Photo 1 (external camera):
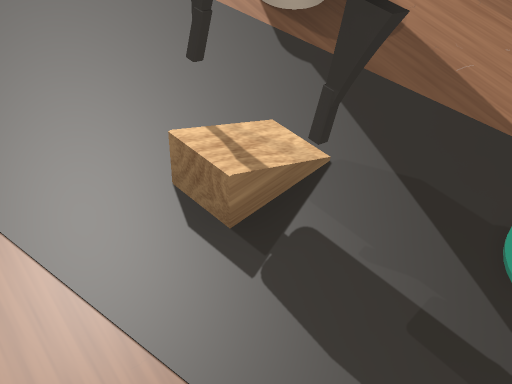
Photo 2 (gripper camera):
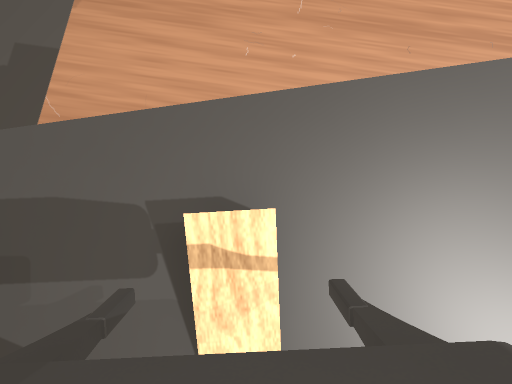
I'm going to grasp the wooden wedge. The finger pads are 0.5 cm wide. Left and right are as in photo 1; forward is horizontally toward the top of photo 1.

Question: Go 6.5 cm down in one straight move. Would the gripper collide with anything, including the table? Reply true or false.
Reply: true
